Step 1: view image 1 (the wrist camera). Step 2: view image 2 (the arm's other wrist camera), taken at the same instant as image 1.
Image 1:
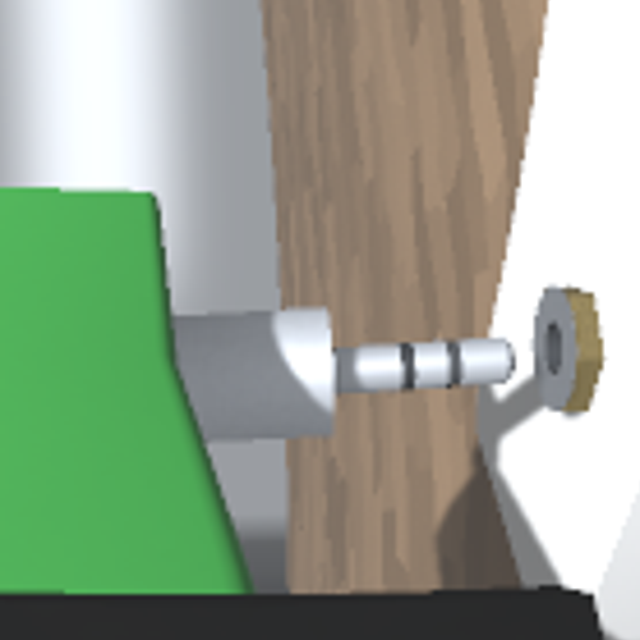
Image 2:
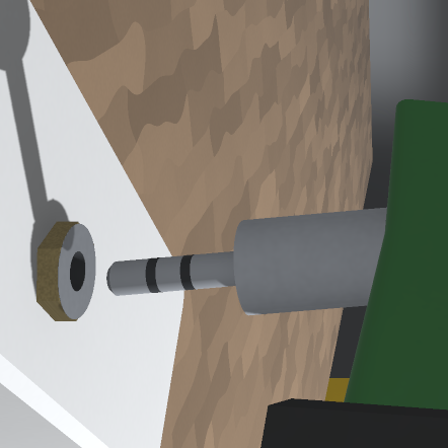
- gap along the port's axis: 4 mm
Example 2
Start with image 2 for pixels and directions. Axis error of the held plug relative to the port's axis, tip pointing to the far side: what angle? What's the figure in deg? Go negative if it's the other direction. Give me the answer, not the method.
4
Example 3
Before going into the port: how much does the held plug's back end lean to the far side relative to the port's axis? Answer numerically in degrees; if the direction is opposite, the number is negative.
-4
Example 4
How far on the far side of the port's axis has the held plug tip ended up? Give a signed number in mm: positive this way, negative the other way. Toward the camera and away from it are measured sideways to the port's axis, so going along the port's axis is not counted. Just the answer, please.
-1
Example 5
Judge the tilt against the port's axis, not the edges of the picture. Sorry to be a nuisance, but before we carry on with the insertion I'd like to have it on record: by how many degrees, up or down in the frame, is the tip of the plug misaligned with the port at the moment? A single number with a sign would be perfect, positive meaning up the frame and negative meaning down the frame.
-5°
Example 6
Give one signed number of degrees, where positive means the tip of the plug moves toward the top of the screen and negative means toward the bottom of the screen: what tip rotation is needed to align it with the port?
5
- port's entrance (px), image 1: (554, 348)
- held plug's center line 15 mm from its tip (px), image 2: (256, 266)
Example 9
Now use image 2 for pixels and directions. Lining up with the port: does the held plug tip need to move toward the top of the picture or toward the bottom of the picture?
up
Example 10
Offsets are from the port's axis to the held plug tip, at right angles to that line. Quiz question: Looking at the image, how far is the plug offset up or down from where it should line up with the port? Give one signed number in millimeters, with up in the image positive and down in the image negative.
-1 mm
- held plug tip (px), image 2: (111, 279)
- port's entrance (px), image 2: (77, 271)
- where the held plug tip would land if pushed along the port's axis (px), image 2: (74, 279)
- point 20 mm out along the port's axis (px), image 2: (272, 271)
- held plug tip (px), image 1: (511, 359)
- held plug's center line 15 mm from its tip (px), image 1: (315, 372)
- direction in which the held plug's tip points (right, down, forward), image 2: [-1.00, 0.09, 0.04]
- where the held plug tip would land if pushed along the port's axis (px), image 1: (557, 358)
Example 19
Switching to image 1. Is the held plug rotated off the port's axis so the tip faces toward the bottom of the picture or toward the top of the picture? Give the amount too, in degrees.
2° up
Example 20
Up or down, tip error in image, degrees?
Up 2°
